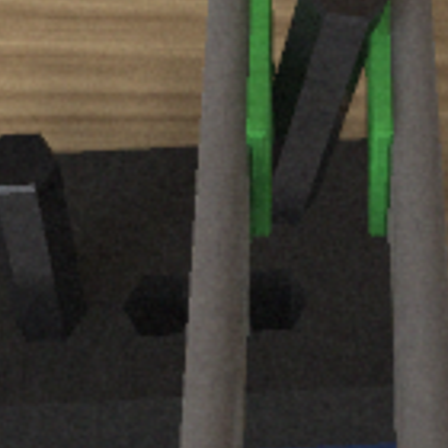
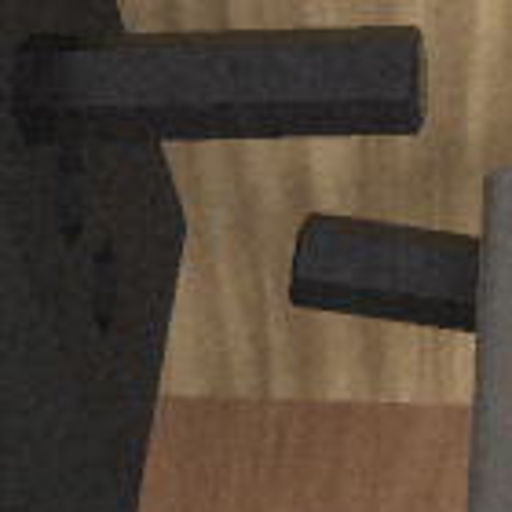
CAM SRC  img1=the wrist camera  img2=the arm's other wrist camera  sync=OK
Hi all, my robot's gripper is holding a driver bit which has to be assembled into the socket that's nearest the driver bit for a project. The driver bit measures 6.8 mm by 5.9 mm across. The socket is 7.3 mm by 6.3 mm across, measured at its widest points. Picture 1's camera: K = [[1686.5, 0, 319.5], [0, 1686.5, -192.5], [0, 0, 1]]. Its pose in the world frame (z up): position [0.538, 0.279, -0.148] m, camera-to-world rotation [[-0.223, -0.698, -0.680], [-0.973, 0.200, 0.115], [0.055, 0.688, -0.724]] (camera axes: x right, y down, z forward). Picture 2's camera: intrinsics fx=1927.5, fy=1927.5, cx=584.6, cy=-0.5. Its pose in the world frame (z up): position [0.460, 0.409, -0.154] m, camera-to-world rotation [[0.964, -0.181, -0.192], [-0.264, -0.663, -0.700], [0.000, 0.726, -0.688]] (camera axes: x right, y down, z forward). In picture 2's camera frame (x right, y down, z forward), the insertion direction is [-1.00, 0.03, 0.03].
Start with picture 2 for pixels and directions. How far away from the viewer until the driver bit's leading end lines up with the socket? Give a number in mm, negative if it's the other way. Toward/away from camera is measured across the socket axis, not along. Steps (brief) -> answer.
Picture 2: tip at [296, 257], socket at [105, 286]
Picture 1: tip at [278, 196], socket at [272, 299]
Let g be the gap along the axis, d the offset away from picture 2's camera, and s the offset downward in picture 2
s ≈ -1.7 mm
In picture 2 it looks 13.1 mm out along the axis: 0.96 g + 0.27 d = 13.1
In picture 1 it looks 1.0 mm across the axis (right is positive): 0.81 d + 0.58 s = 1.0
Solving: g = 13.0 mm, d = 2.5 mm
Answer: -2.5
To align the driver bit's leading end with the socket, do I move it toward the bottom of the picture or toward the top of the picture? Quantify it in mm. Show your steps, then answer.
Tip at [296, 257], socket at [105, 286]
Gap along the axis ≈ 12.9 mm
Pushed straight in, it lands at [115, 261]
Its miss has a component of 24.0 px toward the top of the picture
Scale that way ≈ 14.39 px/mm
Offset = 24.0 / 14.39 = 1.7 mm
Answer: 1.7 mm down
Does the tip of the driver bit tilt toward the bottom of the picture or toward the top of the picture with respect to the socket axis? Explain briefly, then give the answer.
Tip at [296, 257]
10 mm back along its center line: [436, 278]
If it were straight, that would be at [437, 254]
The difference has a component of 24.5 px toward the bottom of the picture
At about 14.28 px/mm, that's 24.5 / 14.28 = 1.7 mm
Its rear end leans asin(1.7 / 10) = 10° that way, so its tip points toward the top of the picture
Answer: up
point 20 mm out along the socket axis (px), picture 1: [267, 177]
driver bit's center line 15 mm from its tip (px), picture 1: [307, 108]
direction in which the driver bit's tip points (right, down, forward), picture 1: [-0.18, 0.66, 0.73]
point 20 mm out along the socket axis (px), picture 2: [391, 279]
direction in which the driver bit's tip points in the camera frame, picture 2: [-0.99, -0.15, -0.03]
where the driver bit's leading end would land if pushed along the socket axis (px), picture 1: [281, 272]
